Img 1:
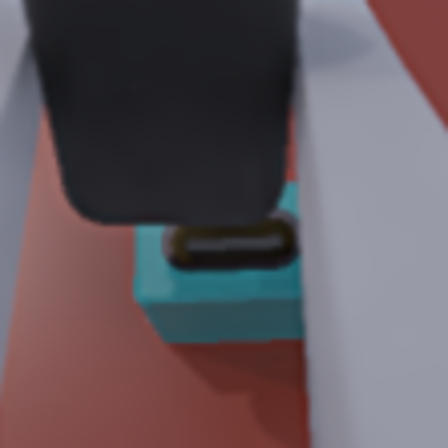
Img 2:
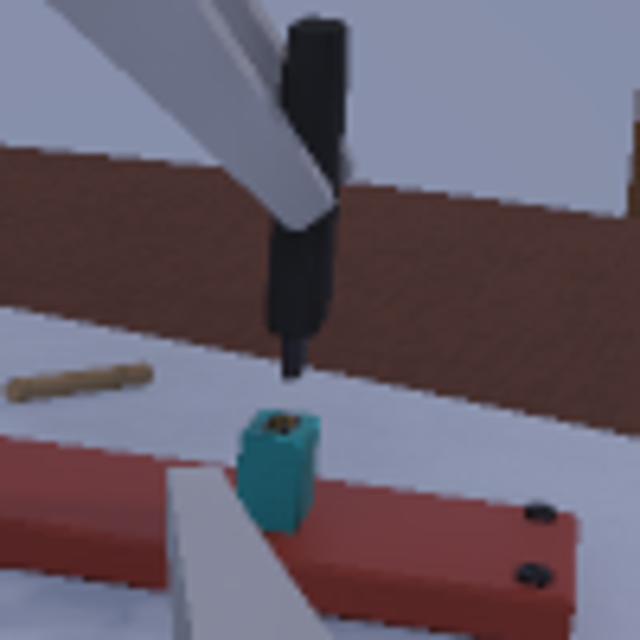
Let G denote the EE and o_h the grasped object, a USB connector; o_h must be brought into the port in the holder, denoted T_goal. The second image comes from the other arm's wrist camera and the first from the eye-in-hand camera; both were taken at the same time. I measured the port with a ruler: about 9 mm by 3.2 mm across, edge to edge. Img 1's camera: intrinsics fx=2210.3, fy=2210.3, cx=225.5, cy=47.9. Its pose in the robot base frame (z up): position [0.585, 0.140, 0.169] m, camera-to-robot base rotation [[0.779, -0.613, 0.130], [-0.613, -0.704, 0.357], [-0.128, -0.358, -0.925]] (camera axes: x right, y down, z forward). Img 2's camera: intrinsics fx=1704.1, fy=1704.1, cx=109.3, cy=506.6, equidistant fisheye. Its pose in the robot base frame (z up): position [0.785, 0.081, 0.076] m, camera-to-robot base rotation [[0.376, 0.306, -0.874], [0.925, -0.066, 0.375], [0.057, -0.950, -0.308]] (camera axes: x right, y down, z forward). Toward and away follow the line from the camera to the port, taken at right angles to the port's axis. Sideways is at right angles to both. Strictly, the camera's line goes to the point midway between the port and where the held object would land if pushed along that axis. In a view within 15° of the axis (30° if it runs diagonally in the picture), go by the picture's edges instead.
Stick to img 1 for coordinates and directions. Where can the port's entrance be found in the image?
(233, 240)
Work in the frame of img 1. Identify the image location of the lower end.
(176, 209)
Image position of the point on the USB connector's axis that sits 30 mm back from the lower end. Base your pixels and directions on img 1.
(165, 44)
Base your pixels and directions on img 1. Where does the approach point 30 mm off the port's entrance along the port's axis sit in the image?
(168, 97)
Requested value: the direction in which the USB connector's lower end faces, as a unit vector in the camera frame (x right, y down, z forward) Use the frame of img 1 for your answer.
[0.00, 0.37, 0.93]
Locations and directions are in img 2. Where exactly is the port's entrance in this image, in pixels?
(281, 423)
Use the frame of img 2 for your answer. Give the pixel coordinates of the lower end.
(293, 372)
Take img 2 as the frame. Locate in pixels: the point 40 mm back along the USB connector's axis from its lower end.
(315, 71)
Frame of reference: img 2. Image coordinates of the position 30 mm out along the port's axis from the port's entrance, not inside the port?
(300, 195)
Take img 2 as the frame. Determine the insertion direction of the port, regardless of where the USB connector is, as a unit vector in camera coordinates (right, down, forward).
[-0.06, 0.95, 0.31]
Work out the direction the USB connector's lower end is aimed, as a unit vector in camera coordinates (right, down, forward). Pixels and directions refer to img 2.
[-0.03, 0.90, 0.43]
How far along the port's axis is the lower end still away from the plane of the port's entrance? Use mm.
6 mm
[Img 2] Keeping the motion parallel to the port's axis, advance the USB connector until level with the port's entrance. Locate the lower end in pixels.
(289, 418)
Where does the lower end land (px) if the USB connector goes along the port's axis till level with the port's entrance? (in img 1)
(189, 235)
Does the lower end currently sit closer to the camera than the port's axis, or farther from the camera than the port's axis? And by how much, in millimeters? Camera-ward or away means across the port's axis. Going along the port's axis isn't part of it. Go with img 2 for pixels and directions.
Farther, 3 mm
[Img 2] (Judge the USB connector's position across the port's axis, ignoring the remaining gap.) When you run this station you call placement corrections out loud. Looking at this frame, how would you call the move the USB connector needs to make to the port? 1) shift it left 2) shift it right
1
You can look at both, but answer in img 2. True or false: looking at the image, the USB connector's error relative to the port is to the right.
True
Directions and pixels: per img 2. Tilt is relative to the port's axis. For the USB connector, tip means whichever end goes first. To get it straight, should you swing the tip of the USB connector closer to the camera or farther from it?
closer
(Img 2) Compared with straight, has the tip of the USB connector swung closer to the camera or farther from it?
farther
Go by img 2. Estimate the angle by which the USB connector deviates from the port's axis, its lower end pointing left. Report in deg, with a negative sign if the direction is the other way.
0
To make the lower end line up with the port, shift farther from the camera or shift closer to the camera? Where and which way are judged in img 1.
Closer
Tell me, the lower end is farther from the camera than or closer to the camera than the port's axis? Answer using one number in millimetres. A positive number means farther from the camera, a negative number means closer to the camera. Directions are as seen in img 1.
2
